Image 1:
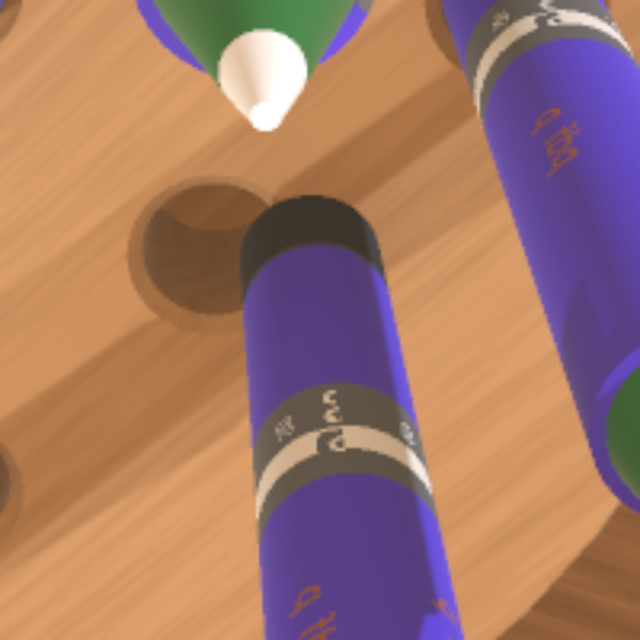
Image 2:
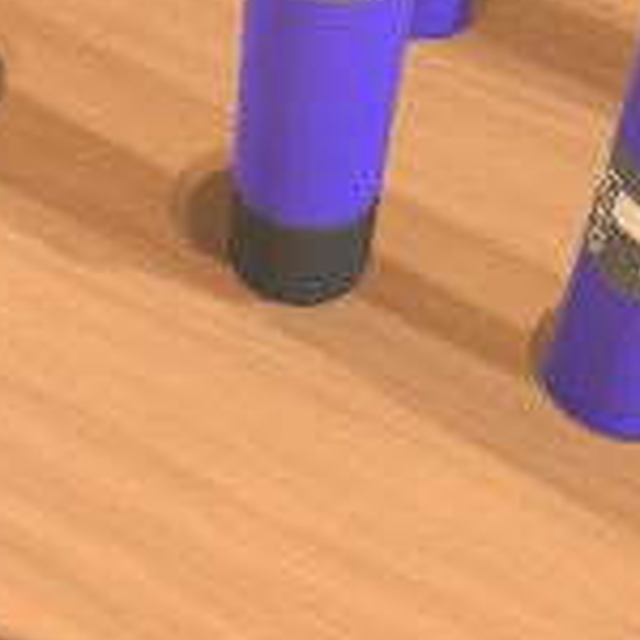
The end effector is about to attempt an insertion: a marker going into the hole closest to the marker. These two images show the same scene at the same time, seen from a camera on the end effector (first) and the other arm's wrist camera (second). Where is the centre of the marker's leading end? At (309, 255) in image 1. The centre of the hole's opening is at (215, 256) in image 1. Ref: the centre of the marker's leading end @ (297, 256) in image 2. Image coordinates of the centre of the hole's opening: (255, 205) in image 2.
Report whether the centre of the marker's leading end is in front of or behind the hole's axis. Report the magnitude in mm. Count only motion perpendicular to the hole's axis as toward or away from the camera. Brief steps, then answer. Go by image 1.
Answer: Image 1: leading end at (309, 255), hole at (215, 256)
Image 2: leading end at (297, 256), hole at (255, 205)
Let g be the gap along the axis, d the offset away from image 1's camera, and s the offset to the right in image 1
s ≈ 10.0 mm
In image 1 it looks 0.0 mm out along the axis: 0.43 g + 0.9 d - 0.05 s = 0.0
In image 2 it looks -5.0 mm out along the axis: 0.67 g - 0.32 d - 0.67 s = -5.0
Solving: g = 2.3 mm, d = -0.5 mm
Final answer: in front, 0.5 mm

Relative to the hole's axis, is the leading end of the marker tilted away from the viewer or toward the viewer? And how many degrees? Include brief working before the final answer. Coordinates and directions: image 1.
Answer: If it were straight, the marker would be seen about 25° from end-on
It's seen about 25° from end-on
Its tail end leans 25 - 25 = 0°
Final answer: 0°

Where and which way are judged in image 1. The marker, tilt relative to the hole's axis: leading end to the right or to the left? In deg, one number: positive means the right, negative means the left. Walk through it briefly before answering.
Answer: Leading end at (309, 255)
50 mm back along its center line: (345, 509)
If it were straight, that would be at (336, 511)
The difference has a component of 8.4 px to the right
At about 12.03 px/mm, that's 8.4 / 12.03 = 0.7 mm
Its tail end leans asin(0.7 / 50) = 1° that way, so its leading end points to the left
Final answer: -1

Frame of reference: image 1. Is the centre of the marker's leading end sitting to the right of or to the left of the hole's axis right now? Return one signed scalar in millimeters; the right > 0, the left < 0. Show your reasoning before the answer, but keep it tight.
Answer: Leading end at (309, 255), hole at (215, 256)
Gap along the axis ≈ 2.4 mm
Pushed straight in, it lands at (308, 246)
Its miss has a component of 93.7 px to the right
Scale that way ≈ 9.38 px/mm
Offset = 93.7 / 9.38 = 10.0 mm
Final answer: 10.0

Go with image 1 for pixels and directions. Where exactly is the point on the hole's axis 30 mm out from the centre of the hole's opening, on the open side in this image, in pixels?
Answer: (216, 393)

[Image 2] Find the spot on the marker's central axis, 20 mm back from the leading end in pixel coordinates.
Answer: (313, 122)

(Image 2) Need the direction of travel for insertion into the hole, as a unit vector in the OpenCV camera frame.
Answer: [-0.03, 0.68, 0.73]

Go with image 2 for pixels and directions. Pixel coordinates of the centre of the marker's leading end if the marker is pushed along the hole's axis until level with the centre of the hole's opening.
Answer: (295, 270)

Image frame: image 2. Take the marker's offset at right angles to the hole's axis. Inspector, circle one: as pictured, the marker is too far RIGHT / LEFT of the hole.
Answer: Right
